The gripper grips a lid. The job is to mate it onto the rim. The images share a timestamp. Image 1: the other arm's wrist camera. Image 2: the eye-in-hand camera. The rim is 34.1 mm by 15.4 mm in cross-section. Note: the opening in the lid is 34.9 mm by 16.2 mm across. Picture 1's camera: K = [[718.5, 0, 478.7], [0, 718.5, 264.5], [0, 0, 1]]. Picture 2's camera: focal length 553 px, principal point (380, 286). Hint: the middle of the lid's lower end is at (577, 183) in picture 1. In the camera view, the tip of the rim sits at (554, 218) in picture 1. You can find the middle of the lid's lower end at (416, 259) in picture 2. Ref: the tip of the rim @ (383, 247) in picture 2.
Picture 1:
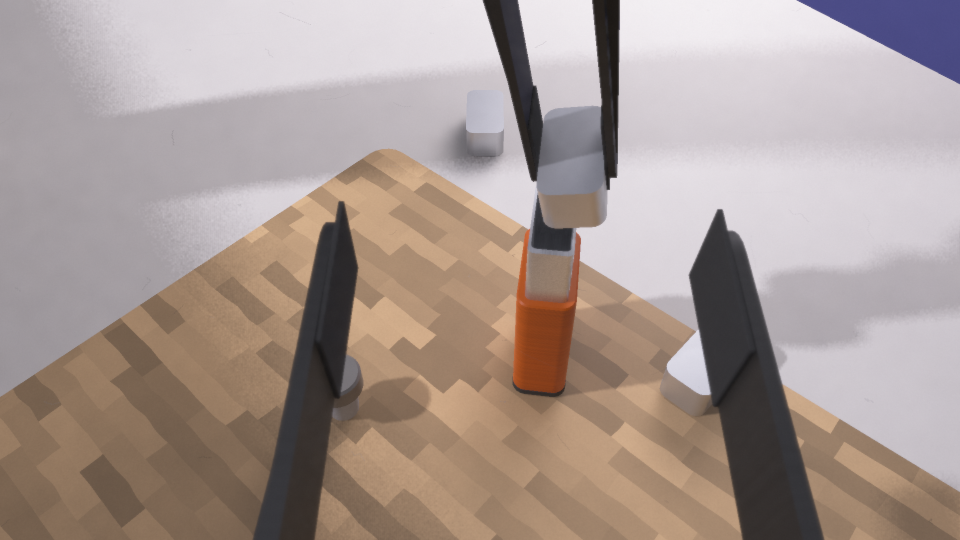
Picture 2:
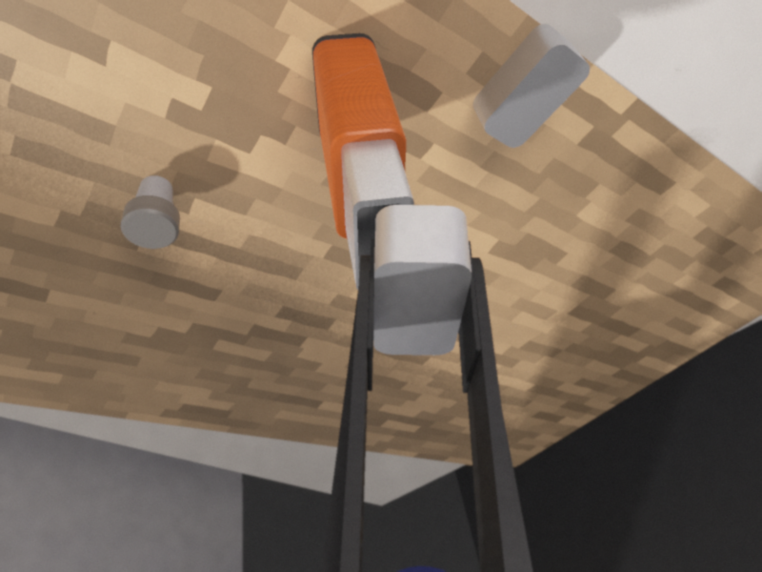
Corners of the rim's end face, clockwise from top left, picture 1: (536, 182), (579, 186), (574, 256), (526, 252)
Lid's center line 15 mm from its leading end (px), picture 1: (572, 151)
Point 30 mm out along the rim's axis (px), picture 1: (560, 149)
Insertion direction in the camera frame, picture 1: [0.01, 0.66, 0.75]
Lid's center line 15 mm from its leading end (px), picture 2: (418, 310)
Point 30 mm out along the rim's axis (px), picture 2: (404, 337)
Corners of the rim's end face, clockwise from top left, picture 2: (352, 201), (414, 195), (408, 285), (356, 292)
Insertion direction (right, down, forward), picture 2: [-0.16, -0.75, 0.65]
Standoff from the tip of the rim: 11.3 mm
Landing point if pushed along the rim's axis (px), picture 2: (407, 228)
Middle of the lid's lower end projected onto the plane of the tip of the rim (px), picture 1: (574, 207)

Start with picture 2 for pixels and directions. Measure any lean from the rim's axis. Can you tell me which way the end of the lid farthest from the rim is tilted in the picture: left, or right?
Left

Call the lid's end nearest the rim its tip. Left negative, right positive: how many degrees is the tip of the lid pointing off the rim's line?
11°

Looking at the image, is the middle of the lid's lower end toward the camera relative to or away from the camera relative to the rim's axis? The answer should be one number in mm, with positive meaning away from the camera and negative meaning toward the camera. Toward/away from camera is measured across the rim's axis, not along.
-4.6

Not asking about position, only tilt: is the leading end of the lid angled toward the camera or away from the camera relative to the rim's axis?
Toward

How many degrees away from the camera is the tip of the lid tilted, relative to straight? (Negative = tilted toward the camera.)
-3°
